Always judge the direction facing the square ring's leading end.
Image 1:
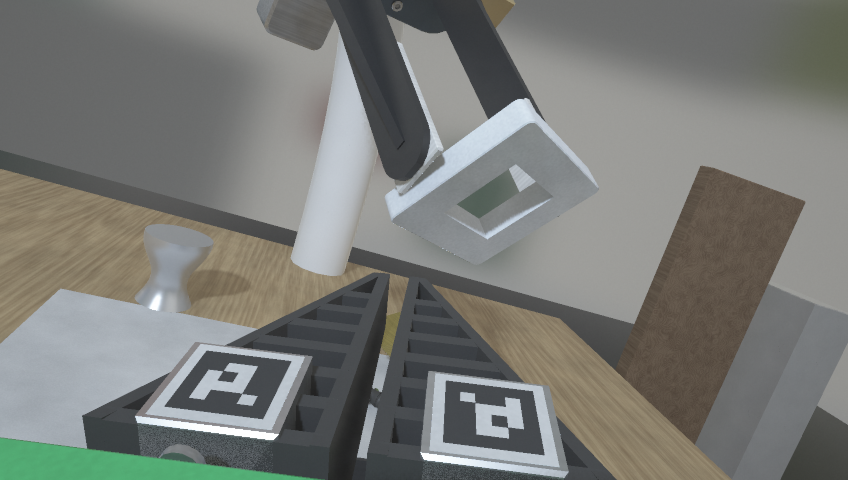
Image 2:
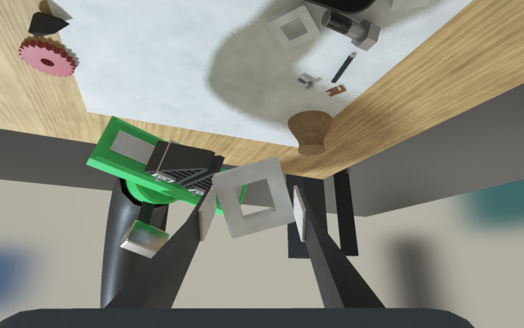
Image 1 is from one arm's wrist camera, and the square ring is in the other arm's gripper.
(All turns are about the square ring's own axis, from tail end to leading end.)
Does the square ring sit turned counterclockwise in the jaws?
No
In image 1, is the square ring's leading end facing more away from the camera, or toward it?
Toward
